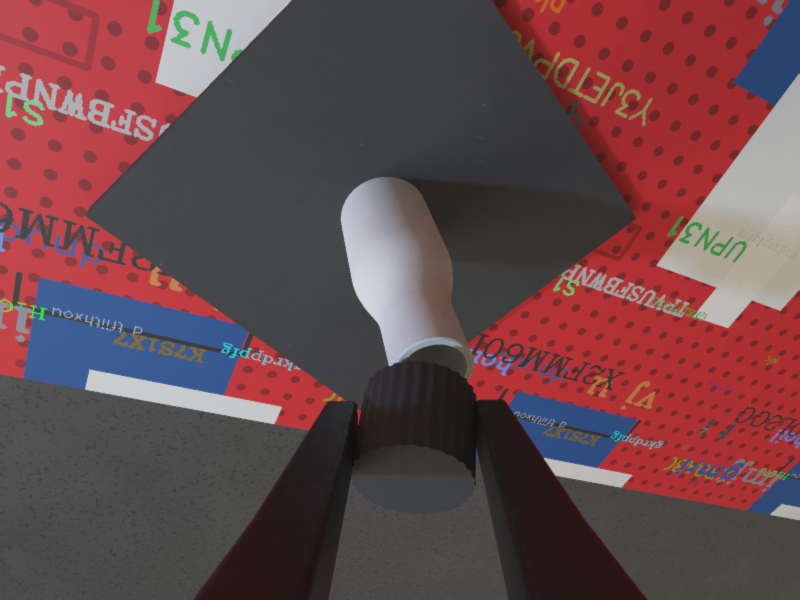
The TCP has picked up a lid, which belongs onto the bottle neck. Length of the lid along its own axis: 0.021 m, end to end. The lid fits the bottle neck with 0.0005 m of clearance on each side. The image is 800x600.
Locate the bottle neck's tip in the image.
[433, 371]
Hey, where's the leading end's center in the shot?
[420, 398]
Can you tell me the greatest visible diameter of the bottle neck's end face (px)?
84
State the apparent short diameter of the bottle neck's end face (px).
61
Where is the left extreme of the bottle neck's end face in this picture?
[393, 383]
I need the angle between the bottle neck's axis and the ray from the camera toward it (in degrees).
43
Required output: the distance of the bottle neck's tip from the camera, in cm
13.7 cm
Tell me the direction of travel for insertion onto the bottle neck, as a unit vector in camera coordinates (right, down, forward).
[-0.17, -0.56, 0.81]
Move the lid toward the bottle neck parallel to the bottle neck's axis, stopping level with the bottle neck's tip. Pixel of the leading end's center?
[417, 387]
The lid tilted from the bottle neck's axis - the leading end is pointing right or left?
right
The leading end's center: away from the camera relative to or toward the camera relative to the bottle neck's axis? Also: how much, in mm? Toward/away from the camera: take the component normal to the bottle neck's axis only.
3.2 mm away
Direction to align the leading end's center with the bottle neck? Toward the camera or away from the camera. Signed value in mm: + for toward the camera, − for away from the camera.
3.2
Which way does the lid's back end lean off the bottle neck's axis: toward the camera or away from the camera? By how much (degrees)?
3° away
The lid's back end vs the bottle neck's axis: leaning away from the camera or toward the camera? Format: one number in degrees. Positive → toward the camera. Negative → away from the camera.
-3
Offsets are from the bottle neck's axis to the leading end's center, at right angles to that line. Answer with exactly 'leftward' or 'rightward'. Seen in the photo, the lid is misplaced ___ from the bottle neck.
leftward
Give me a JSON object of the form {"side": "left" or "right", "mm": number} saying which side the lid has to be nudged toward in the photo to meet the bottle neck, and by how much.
{"side": "right", "mm": 4.6}
